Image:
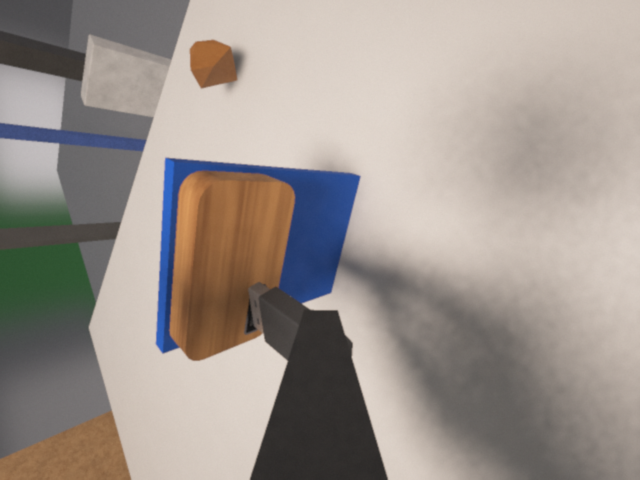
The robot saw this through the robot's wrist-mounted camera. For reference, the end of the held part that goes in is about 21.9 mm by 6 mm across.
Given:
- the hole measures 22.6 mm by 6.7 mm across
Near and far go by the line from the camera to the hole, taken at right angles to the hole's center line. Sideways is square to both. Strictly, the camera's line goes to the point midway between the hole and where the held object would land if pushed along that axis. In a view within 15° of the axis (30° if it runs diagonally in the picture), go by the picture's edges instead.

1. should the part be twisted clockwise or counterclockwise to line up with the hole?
clockwise

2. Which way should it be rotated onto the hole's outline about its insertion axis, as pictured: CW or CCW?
CW

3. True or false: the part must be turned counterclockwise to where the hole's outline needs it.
False

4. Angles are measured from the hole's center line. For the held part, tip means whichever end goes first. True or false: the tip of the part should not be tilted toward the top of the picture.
False

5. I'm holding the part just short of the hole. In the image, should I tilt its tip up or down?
Up

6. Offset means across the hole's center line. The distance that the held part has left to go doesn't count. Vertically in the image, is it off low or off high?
High

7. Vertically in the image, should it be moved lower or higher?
Lower

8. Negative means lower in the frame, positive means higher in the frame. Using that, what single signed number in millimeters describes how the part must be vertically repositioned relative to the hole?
-2 mm

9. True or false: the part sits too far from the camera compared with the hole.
False

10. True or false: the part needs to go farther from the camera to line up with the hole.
True
